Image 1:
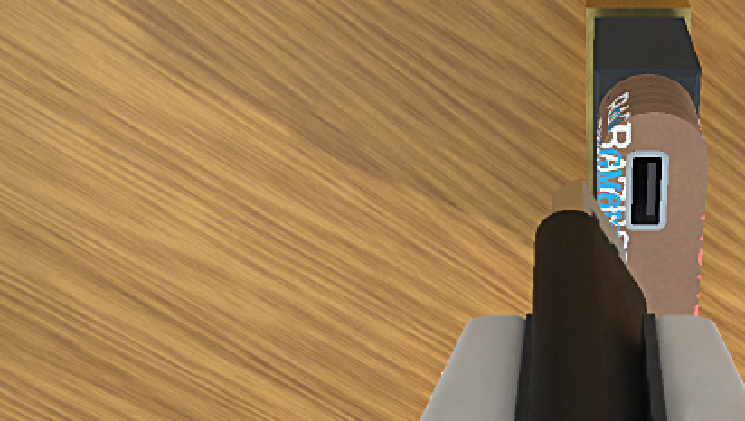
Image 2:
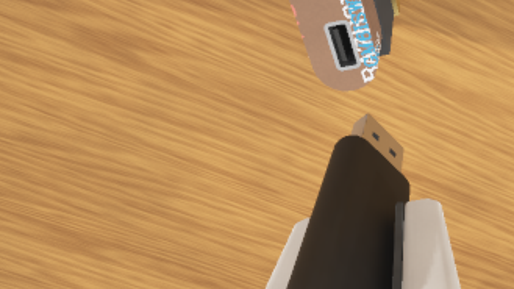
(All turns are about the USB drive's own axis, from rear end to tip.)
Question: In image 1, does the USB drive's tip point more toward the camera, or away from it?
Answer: away

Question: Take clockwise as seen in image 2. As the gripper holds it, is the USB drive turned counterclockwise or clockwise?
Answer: counterclockwise

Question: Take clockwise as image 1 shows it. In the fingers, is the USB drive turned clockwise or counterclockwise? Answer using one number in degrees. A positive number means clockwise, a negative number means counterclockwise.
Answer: -29

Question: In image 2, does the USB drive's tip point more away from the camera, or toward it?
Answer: away

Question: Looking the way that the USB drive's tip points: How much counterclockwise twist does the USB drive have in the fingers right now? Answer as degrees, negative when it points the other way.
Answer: 29

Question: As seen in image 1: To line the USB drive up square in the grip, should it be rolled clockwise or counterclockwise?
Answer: clockwise
